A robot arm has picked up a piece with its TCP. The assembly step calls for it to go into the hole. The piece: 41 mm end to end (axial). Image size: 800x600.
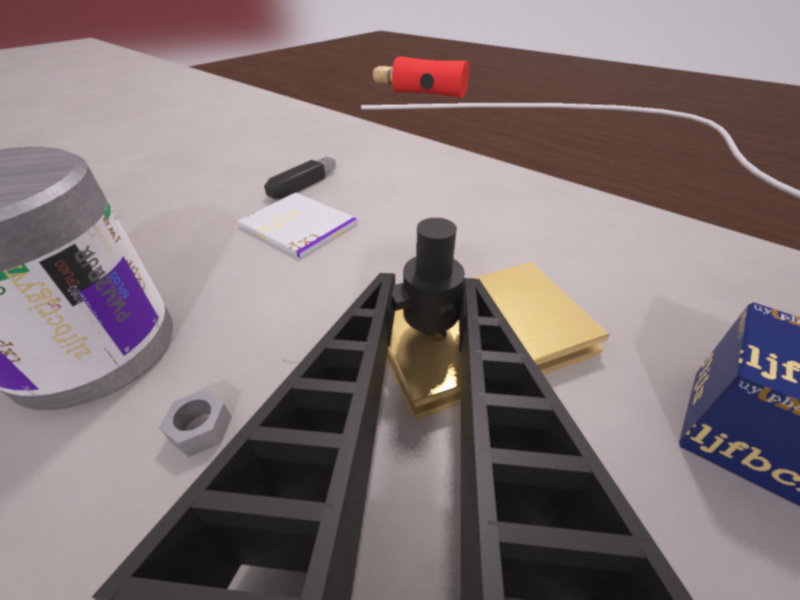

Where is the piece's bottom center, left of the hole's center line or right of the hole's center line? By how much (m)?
0.0026 m left
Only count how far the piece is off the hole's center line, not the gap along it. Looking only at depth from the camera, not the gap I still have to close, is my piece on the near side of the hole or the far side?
It's on the far side.
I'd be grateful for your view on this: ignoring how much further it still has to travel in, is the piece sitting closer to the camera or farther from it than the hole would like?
farther
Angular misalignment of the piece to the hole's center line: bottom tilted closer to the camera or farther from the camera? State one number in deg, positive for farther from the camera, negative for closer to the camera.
0
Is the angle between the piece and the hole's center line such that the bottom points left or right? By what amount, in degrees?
1° left
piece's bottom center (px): (429, 328)
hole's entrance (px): (436, 334)
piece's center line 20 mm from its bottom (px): (432, 284)
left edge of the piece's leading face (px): (420, 327)
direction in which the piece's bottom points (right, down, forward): [0.00, 0.75, 0.67]
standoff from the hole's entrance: 0.0013 m
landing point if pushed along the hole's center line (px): (429, 331)
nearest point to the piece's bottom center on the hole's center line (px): (437, 331)
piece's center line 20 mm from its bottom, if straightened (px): (432, 284)
